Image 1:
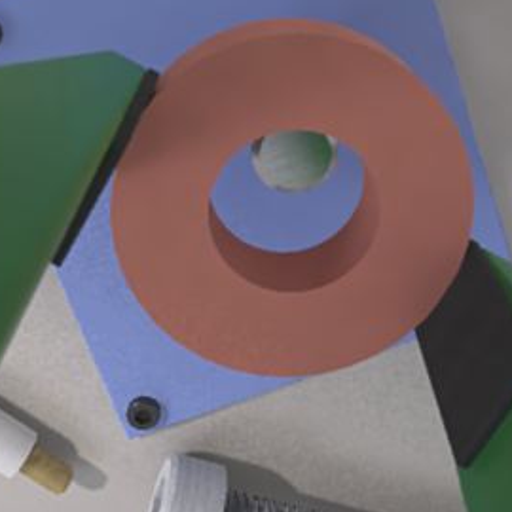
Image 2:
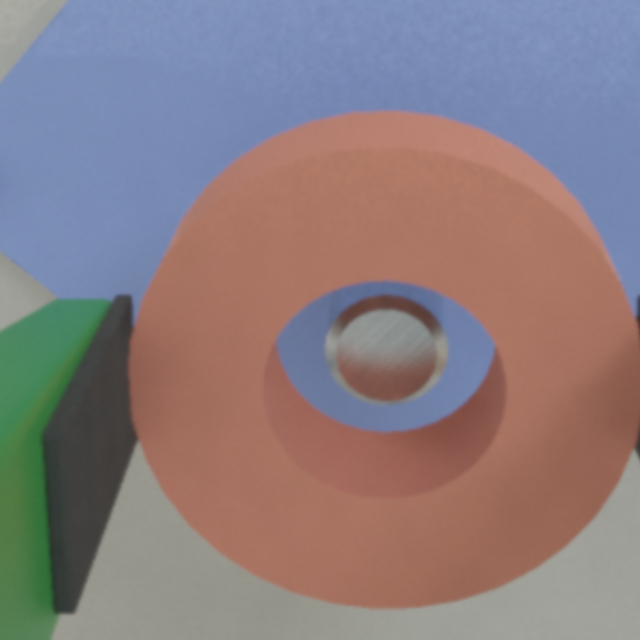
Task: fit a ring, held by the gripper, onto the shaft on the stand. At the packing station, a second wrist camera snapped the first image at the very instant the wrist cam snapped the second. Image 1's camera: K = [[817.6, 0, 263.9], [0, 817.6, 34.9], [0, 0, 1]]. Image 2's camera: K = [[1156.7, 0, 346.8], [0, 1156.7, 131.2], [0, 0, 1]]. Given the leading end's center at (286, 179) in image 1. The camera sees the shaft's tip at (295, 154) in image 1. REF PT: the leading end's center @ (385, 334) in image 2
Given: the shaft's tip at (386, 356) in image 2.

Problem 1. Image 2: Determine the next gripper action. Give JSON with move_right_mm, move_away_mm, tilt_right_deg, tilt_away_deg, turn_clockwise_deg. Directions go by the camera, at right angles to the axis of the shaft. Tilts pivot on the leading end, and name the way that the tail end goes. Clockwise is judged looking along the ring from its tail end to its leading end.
{"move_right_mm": 0.2, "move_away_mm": 3.8, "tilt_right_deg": 0, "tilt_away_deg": 0, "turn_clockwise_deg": 0}
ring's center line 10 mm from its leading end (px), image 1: (292, 204)
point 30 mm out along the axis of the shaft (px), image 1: (320, 234)
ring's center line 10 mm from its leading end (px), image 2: (384, 378)
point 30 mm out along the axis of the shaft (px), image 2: (383, 513)
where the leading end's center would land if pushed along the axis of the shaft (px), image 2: (385, 326)
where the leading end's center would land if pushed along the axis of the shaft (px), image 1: (285, 174)
